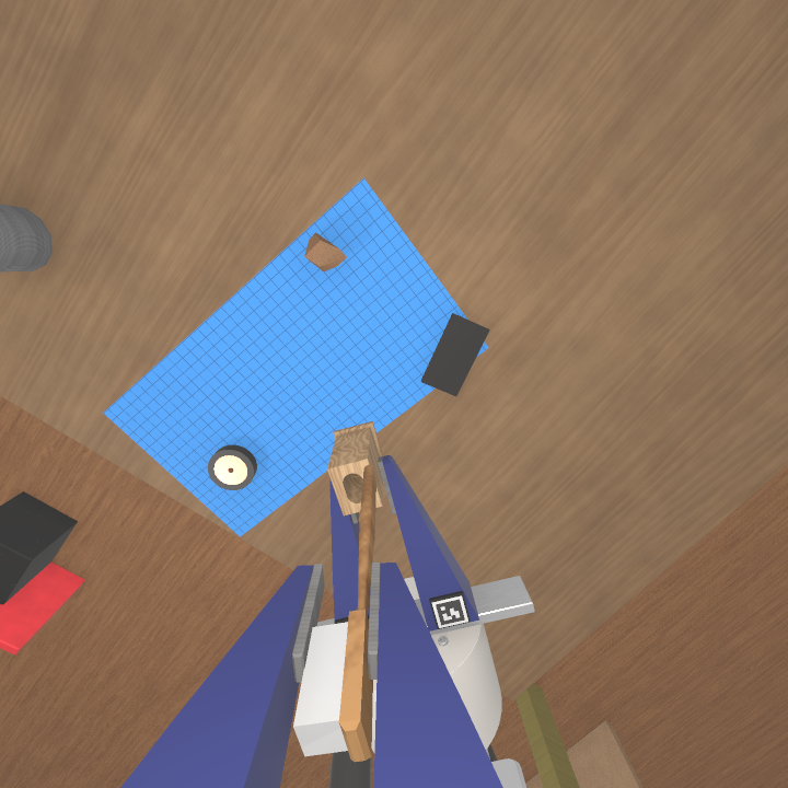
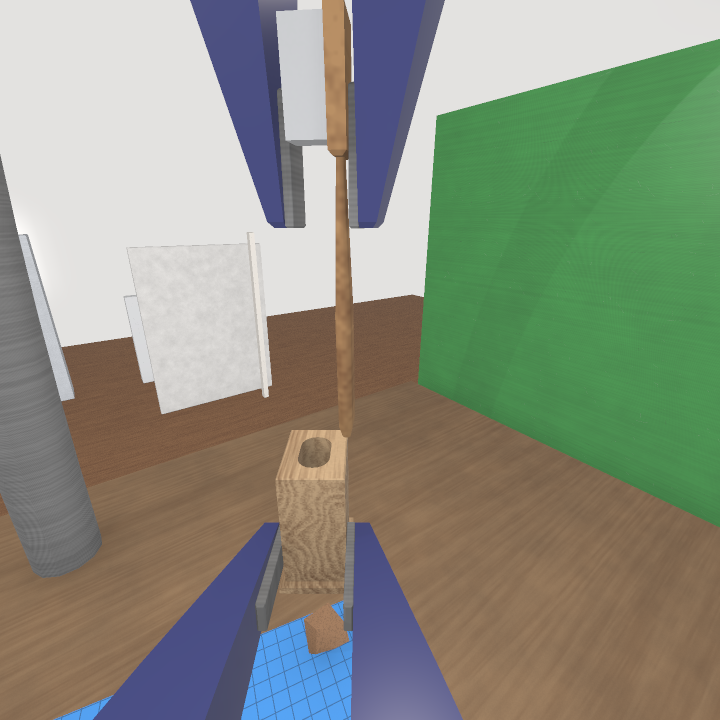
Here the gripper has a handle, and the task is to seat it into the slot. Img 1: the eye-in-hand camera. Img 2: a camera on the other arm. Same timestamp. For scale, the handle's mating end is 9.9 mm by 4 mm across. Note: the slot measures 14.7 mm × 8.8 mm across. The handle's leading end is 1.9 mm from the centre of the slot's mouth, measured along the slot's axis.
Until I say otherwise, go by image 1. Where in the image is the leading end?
(370, 470)
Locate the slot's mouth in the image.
(355, 488)
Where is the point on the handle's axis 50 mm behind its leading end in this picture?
(365, 557)
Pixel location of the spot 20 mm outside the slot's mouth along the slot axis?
(351, 516)
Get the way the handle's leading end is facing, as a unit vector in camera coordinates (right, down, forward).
[-0.03, -0.34, 0.94]
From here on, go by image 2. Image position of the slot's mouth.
(315, 451)
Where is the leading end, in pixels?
(347, 431)
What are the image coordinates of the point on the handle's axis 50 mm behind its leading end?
(343, 260)
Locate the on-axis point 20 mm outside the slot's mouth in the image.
(311, 387)
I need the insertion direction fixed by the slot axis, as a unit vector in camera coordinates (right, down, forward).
[0.00, 0.93, 0.36]
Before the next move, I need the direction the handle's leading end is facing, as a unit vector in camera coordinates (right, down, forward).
[0.01, 0.92, 0.40]
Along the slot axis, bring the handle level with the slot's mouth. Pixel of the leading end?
(347, 437)
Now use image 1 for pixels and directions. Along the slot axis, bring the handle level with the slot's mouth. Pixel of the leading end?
(370, 468)
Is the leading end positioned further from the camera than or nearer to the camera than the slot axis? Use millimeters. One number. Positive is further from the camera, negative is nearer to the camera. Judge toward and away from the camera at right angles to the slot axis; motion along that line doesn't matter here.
-10.1
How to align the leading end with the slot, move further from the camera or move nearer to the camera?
Further
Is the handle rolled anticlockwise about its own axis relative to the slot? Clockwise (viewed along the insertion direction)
No
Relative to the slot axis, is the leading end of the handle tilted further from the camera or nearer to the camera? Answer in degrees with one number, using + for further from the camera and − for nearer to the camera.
-2
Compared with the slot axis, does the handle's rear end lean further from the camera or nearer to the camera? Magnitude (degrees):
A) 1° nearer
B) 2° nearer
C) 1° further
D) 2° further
D
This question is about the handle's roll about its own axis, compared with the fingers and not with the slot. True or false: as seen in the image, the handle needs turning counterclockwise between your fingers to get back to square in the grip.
False
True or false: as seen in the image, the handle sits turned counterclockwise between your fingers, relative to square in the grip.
True
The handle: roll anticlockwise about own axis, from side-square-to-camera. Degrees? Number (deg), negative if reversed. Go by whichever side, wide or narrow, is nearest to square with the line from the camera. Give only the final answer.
13
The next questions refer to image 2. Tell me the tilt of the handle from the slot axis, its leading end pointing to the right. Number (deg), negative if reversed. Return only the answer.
1
